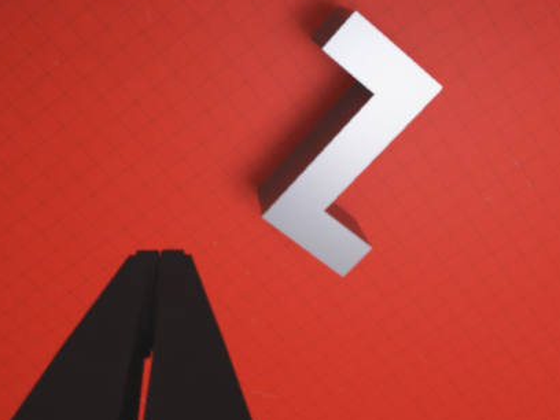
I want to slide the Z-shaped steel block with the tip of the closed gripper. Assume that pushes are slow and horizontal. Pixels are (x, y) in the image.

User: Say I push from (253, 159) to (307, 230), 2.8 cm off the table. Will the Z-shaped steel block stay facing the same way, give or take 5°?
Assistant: No.
